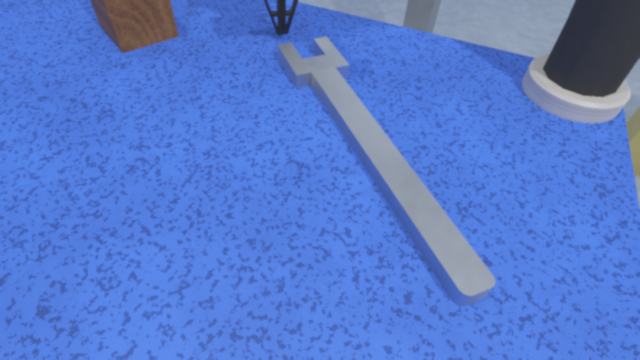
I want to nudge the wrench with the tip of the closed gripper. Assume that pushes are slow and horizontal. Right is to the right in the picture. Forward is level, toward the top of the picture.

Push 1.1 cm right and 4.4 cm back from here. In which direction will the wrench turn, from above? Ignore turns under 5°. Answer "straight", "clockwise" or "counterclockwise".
straight
